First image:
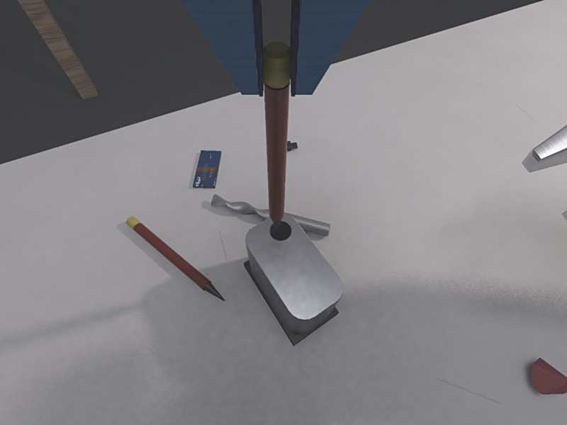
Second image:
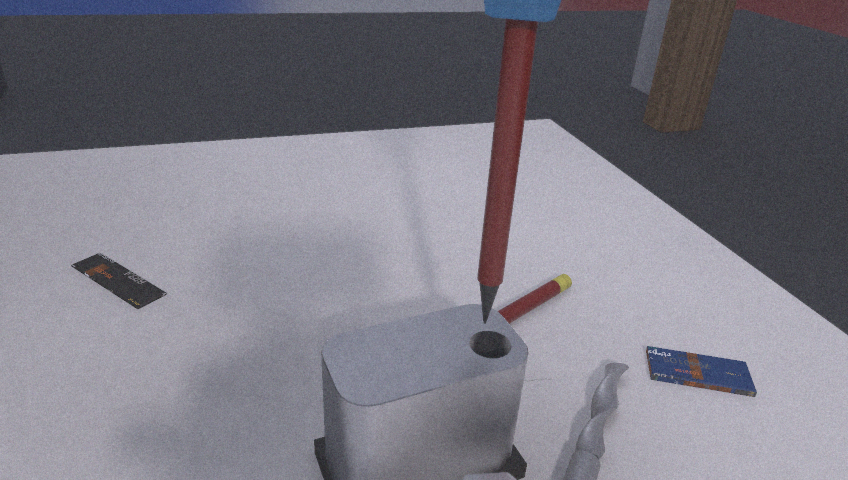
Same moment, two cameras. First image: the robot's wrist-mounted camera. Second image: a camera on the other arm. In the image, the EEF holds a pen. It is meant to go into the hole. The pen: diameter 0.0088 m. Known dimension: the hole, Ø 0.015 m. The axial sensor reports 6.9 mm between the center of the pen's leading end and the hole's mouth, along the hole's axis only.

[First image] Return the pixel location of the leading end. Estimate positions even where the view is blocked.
[276, 229]
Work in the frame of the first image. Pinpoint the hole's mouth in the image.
[280, 230]
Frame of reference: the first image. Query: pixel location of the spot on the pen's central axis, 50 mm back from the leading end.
[276, 181]
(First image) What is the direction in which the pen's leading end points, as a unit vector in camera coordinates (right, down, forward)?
[-0.02, 0.52, 0.85]
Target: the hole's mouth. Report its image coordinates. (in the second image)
[490, 344]
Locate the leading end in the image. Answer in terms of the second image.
[484, 323]
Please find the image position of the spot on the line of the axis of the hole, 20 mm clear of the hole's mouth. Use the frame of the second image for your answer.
[496, 298]
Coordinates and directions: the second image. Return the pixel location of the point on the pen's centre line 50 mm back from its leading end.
[500, 196]
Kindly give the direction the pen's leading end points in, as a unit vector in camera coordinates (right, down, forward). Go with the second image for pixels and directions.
[-0.05, 0.87, 0.50]
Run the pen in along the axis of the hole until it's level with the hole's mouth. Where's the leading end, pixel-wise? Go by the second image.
[482, 338]
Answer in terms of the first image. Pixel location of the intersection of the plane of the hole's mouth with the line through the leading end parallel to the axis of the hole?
[276, 234]
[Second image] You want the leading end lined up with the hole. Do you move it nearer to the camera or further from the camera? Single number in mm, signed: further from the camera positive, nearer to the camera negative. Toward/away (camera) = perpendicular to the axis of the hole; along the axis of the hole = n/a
-2.7
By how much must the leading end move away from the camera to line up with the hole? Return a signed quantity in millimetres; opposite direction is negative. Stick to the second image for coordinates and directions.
-2.7
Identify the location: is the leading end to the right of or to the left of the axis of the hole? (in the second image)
Left
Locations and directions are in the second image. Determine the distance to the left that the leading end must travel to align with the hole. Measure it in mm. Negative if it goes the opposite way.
-2.9
